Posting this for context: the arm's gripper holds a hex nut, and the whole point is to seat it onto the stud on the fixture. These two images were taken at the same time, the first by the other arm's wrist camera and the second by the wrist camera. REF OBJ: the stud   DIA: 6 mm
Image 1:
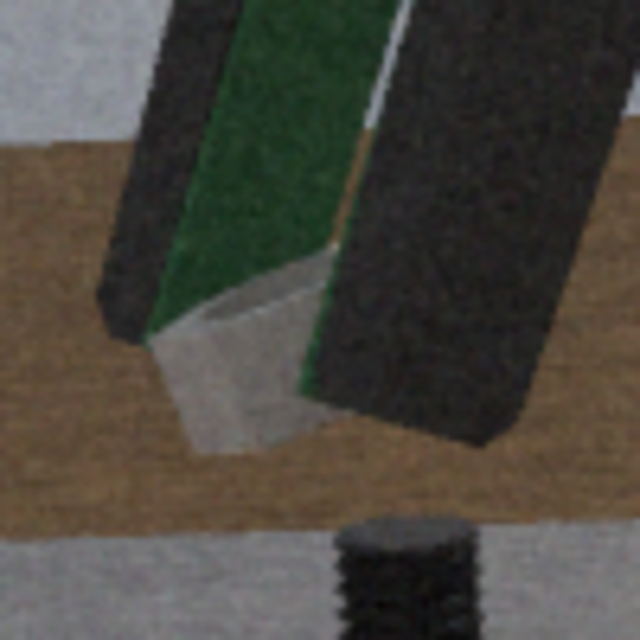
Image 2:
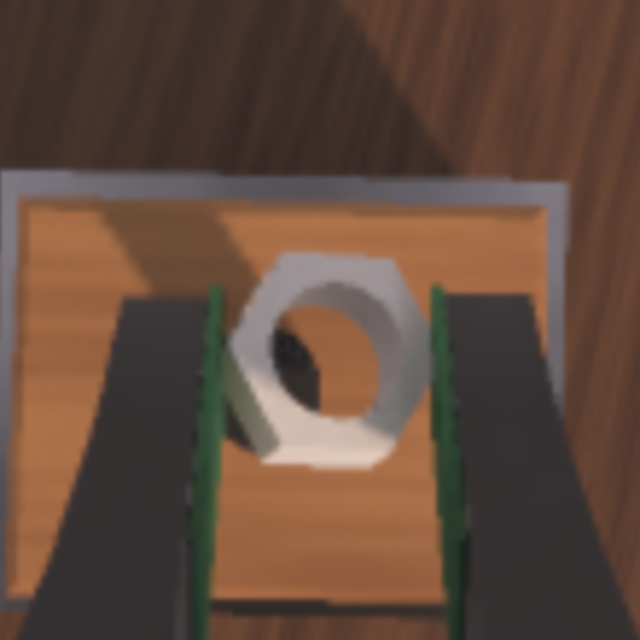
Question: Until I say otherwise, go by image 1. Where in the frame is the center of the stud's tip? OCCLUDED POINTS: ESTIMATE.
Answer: (405, 531)
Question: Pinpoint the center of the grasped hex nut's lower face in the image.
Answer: (328, 405)
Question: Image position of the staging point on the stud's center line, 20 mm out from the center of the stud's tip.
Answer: (375, 26)
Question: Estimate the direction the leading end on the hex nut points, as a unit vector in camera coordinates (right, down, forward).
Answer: [0.39, 0.90, 0.19]
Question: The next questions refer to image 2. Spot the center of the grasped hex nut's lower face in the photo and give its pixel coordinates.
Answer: (315, 371)
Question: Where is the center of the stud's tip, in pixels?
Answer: (266, 398)
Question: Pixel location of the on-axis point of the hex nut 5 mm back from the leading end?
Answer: (337, 350)
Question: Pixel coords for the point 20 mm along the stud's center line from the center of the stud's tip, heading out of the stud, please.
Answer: (261, 423)
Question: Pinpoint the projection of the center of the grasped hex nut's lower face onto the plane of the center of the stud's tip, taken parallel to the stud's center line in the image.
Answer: (314, 367)
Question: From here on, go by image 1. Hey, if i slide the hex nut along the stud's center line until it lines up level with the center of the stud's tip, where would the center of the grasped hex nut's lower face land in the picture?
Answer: (335, 527)
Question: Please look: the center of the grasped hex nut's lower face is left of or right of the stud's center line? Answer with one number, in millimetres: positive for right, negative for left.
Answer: -2.8
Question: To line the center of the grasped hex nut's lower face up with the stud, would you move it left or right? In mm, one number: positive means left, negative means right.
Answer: -2.8
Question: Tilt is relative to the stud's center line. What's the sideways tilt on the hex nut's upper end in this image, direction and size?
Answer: Left, 18.8°
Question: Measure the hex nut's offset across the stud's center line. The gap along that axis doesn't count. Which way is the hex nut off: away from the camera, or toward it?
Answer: away
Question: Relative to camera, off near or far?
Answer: Far
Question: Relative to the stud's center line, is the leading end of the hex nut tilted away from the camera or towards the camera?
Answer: Towards
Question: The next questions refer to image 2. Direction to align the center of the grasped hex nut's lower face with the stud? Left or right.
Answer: Left
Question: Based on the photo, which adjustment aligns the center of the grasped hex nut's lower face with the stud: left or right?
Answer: Left
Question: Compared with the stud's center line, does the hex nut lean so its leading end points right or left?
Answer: Left
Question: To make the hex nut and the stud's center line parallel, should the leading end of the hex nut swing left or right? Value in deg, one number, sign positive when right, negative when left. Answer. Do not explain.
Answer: 12.3
